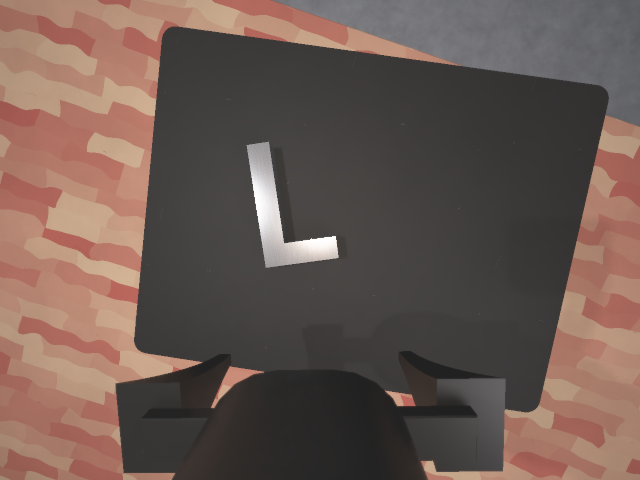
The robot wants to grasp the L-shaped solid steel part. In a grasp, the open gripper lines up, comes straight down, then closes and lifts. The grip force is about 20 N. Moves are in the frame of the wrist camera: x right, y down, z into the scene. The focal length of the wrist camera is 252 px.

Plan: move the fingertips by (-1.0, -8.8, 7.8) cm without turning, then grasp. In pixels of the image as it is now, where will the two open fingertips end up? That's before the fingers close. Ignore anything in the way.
(250, 221) and (360, 218)

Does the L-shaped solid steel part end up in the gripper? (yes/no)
yes
